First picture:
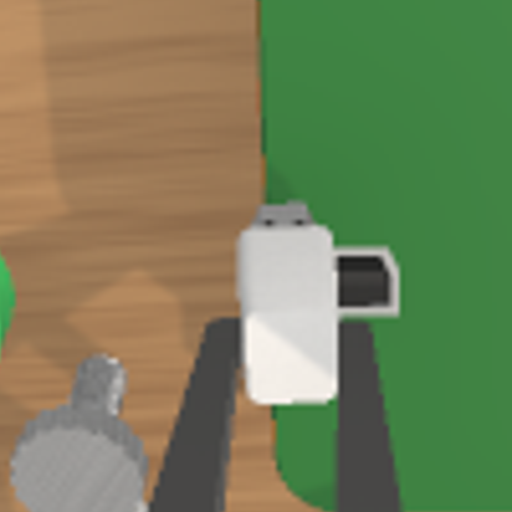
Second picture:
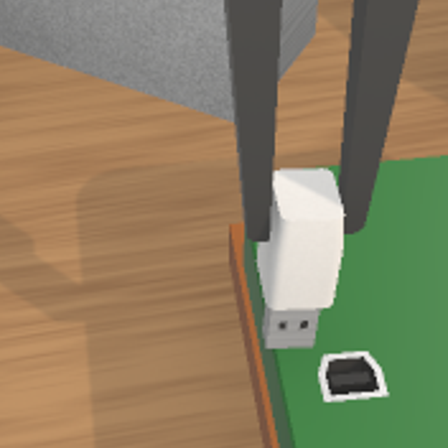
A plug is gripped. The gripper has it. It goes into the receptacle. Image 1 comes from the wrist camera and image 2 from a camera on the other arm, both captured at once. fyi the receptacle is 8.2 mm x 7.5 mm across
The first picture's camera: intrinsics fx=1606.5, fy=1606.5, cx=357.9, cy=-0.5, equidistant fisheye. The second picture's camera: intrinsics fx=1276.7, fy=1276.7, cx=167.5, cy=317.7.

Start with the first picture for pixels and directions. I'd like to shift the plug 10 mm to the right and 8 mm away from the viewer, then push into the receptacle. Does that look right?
No. Tilt the plug's back end 4 degrees to the left and 2 degrees away from the viewer, pivoting on its leading end. Then make that move, and guide it straight in.
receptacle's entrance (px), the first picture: (359, 281)
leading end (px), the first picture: (283, 228)
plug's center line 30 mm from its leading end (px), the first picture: (291, 354)
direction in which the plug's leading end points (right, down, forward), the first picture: [-0.07, -0.32, 0.94]
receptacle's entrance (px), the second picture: (350, 375)
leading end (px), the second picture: (286, 333)
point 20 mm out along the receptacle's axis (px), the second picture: (360, 294)
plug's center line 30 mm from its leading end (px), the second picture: (306, 198)
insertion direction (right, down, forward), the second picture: [0.03, 0.66, 0.75]
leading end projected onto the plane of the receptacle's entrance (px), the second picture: (285, 340)
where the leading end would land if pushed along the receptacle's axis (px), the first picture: (284, 221)
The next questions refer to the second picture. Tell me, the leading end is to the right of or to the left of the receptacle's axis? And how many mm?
left, 11 mm
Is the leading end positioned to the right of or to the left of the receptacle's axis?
left
